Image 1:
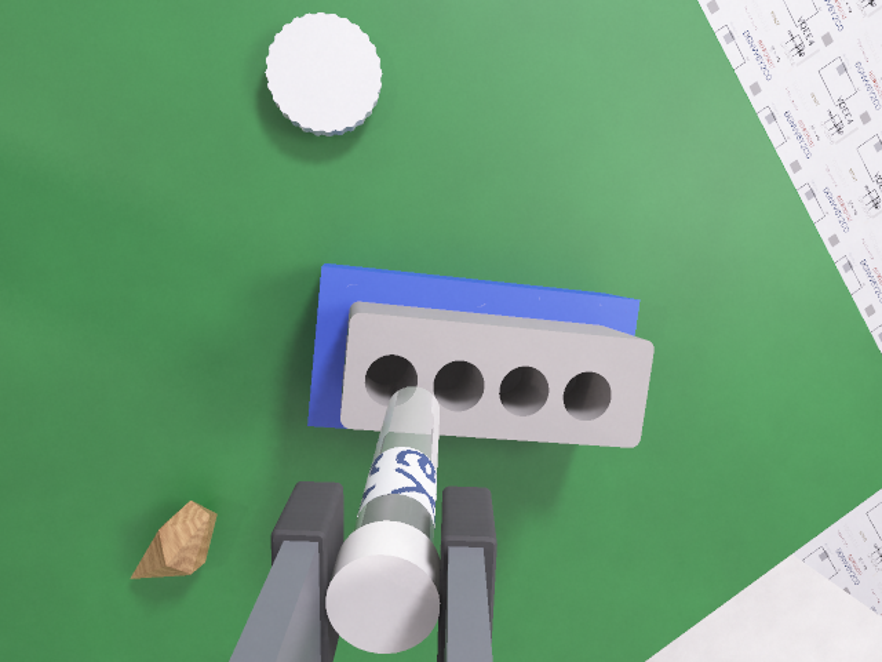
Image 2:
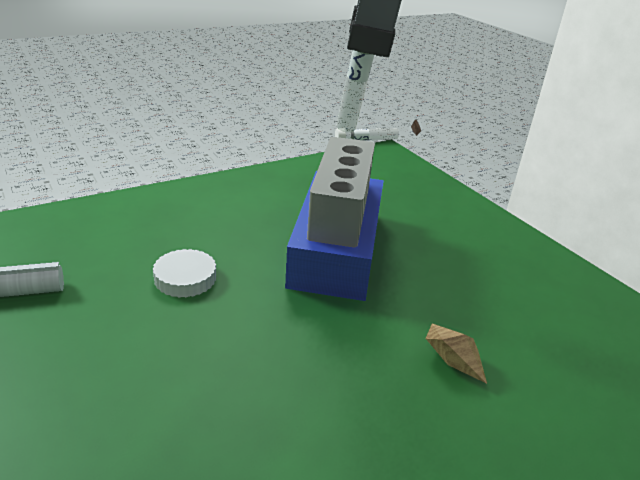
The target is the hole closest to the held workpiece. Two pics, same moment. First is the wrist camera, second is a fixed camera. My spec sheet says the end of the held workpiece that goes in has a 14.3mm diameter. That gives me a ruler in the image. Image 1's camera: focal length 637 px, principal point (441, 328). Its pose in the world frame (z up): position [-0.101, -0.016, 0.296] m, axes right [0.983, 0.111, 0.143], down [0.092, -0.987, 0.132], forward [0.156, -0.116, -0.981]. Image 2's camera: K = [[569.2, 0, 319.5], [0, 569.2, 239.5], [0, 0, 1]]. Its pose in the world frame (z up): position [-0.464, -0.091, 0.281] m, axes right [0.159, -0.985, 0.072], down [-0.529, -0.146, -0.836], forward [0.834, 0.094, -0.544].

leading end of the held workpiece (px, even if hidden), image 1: (413, 410)
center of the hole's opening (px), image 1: (391, 380)
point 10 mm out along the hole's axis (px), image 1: (393, 387)
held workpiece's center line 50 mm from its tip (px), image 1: (398, 504)
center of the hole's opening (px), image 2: (341, 186)
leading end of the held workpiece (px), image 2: (345, 127)
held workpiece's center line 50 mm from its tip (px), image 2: (361, 62)
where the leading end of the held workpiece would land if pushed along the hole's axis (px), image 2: (339, 184)
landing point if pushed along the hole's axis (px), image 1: (400, 375)

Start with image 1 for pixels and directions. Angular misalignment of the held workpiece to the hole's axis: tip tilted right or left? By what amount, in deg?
right, 9.1 degrees

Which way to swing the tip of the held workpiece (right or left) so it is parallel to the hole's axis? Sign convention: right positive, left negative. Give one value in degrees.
-9.1

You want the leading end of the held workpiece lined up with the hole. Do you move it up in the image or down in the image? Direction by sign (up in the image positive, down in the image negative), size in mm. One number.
-1.7

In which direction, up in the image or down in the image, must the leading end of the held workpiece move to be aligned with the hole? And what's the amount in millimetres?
down, 1.7 mm

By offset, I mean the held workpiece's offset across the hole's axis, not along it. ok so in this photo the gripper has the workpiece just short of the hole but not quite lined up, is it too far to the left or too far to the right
too far to the right

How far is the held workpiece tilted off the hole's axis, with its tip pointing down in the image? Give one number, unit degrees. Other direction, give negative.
-6.4

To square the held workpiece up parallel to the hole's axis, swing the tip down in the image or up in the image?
down

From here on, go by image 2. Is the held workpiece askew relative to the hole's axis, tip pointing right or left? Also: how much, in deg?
left, 6.6 degrees

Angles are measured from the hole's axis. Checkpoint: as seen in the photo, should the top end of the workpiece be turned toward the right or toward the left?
left
